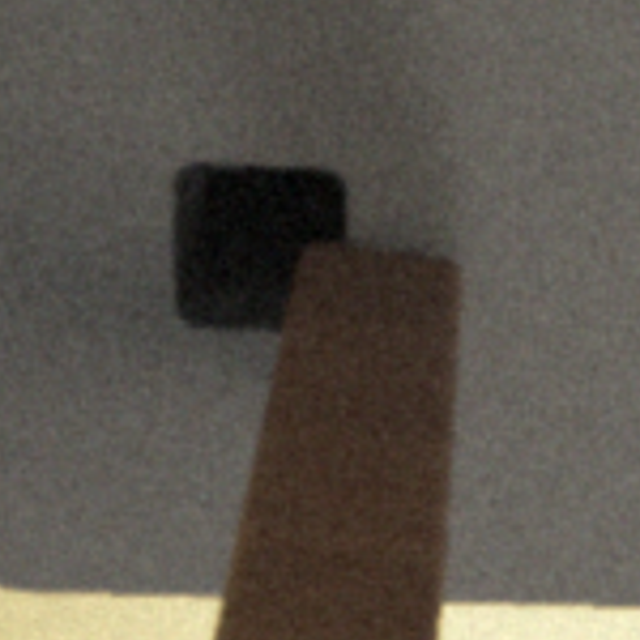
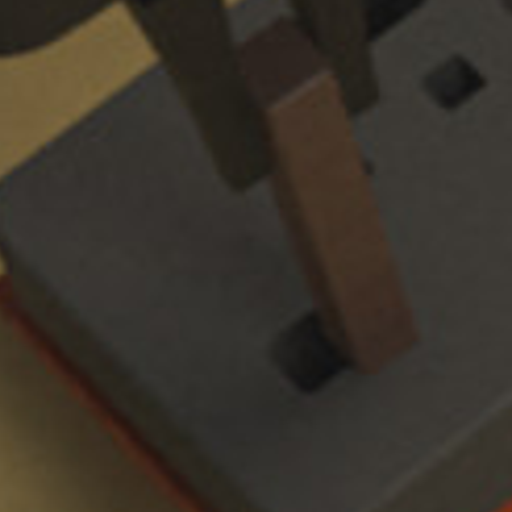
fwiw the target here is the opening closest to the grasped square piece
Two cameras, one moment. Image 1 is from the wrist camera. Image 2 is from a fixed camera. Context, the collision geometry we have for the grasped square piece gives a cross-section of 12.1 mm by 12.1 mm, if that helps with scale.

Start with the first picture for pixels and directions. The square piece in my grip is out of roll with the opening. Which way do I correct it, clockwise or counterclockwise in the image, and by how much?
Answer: Counterclockwise, by 4°.
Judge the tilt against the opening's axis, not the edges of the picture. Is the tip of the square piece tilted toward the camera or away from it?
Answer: toward
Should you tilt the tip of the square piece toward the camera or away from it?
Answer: away
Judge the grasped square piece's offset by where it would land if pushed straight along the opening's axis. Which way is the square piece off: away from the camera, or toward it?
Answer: away
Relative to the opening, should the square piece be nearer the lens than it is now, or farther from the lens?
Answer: Nearer
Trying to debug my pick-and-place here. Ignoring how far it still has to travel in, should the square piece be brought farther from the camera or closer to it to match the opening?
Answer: Closer
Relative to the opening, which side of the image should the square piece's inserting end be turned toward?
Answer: Left
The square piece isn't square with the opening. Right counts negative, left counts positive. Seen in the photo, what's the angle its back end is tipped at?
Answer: 2°
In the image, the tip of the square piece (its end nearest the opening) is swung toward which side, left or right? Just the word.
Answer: right
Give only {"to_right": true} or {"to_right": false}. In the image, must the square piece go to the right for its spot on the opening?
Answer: {"to_right": false}
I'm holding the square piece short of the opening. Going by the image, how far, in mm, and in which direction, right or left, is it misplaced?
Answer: 9.2 mm, right
